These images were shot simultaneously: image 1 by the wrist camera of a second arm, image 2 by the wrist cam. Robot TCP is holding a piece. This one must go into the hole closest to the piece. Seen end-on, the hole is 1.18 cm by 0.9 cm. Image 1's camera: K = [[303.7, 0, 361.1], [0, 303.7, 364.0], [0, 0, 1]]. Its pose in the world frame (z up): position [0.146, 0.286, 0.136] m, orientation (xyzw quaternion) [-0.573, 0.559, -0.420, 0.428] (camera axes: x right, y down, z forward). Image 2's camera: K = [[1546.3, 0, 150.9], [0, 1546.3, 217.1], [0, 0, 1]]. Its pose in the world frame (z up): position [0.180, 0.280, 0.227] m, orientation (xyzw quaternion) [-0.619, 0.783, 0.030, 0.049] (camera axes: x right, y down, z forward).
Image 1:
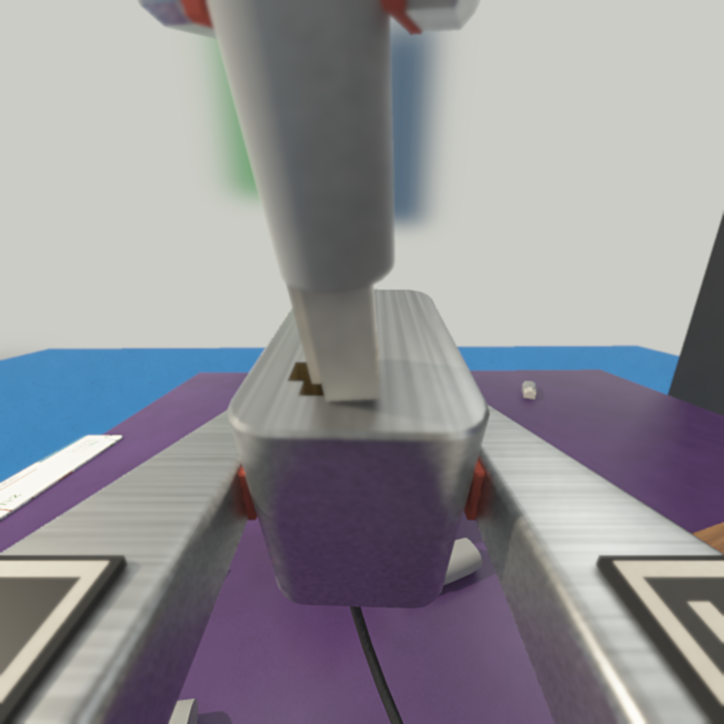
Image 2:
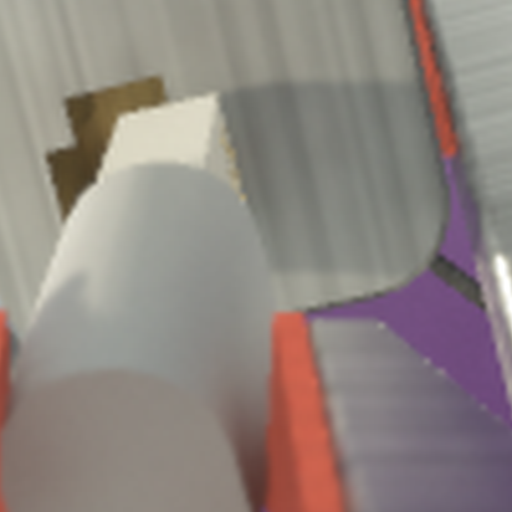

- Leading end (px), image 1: (354, 370)
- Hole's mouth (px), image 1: (330, 371)
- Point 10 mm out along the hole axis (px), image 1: (325, 305)
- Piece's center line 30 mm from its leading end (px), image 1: (313, 69)
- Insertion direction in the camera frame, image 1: [0.00, 0.86, 0.51]
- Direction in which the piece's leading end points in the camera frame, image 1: [0.09, 0.77, 0.63]
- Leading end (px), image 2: (190, 183)
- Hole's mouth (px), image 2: (133, 170)
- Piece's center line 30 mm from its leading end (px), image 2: (146, 404)
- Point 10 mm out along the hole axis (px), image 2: (123, 202)
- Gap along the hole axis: 1.2 mm
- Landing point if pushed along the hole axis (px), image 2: (190, 180)
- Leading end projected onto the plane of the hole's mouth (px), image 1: (354, 377)
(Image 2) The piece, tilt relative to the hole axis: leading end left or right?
Right
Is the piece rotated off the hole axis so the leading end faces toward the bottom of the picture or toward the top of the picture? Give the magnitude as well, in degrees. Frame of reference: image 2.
Up, 9.5°
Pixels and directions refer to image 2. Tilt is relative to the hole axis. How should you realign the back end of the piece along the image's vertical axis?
Tilt it up
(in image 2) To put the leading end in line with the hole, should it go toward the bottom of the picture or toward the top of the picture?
Up
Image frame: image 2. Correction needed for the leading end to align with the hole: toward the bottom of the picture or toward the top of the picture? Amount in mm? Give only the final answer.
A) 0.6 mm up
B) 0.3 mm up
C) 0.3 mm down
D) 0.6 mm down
A
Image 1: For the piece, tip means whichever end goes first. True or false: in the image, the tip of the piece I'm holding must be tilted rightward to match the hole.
False
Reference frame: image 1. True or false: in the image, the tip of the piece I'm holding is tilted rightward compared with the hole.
True
